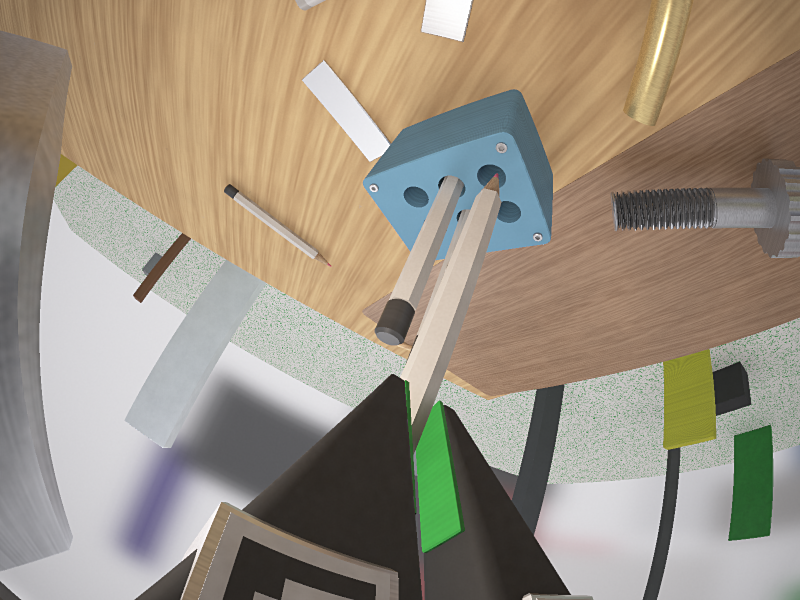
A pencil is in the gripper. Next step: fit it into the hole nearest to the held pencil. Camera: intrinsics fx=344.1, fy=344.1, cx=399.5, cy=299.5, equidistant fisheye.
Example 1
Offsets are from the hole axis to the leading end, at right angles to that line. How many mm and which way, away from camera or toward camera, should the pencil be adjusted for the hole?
3.4 mm away from the camera.
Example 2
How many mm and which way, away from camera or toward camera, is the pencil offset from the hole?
3.4 mm toward the camera.
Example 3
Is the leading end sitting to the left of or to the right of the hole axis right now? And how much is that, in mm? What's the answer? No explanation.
right, 1.8 mm
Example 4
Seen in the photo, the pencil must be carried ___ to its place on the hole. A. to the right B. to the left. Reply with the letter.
B
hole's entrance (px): (491, 177)
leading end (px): (497, 174)
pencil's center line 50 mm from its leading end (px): (464, 266)
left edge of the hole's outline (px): (477, 173)
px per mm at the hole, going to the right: 2.6
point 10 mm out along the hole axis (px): (487, 191)
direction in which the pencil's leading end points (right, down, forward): [0.37, -0.75, 0.54]
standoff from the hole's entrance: 2.1 mm
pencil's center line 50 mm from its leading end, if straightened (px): (471, 271)
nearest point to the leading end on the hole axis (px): (490, 179)
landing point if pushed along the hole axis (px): (497, 171)
